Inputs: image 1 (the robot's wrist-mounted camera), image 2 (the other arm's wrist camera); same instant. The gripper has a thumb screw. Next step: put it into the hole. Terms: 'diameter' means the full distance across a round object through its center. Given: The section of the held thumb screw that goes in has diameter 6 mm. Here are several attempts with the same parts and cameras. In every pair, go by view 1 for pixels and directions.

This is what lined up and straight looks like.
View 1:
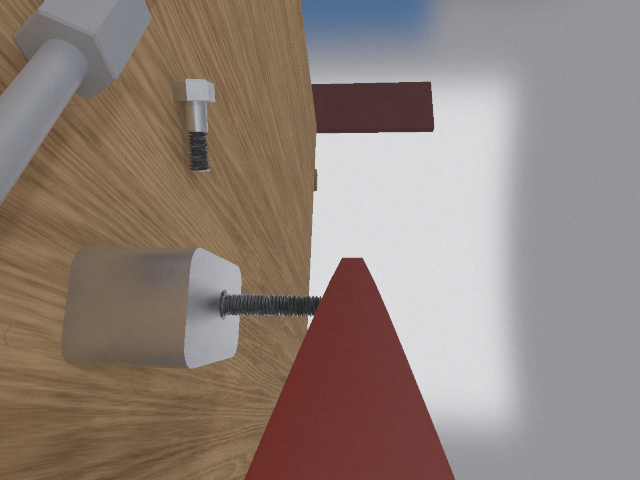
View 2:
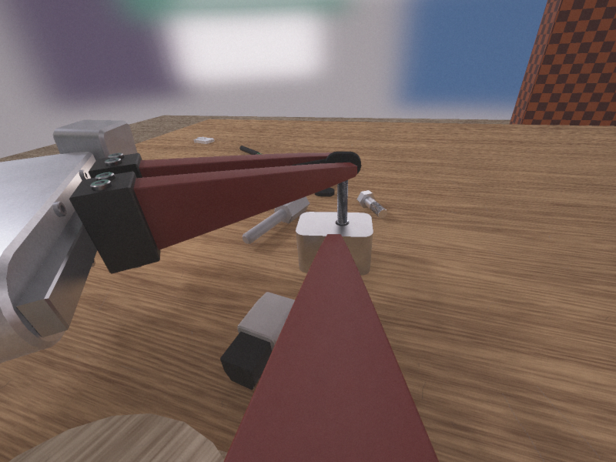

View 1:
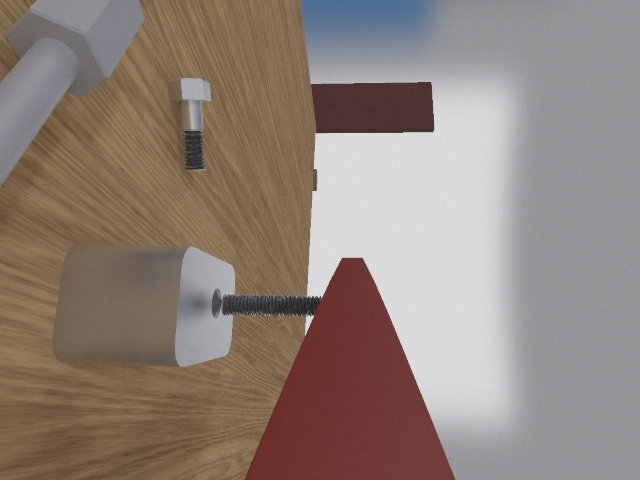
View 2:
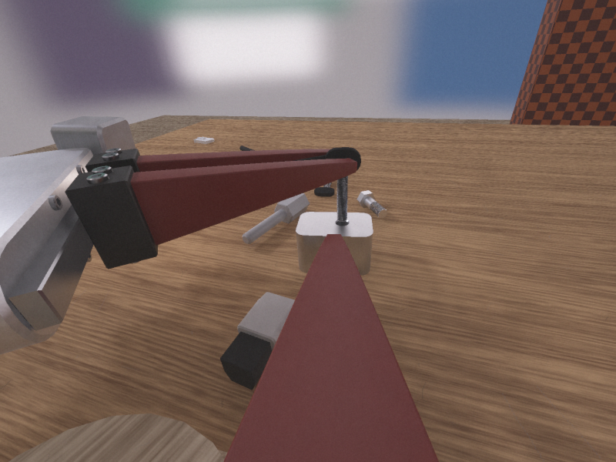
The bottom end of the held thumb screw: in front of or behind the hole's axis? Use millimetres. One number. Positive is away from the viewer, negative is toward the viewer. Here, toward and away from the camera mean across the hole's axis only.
-0.1
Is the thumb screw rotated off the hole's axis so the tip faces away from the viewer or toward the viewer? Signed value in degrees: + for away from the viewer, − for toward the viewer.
0
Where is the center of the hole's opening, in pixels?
(216, 303)
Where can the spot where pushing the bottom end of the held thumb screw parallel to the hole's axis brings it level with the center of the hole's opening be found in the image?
(216, 304)
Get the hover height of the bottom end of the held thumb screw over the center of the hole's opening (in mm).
2.2 mm
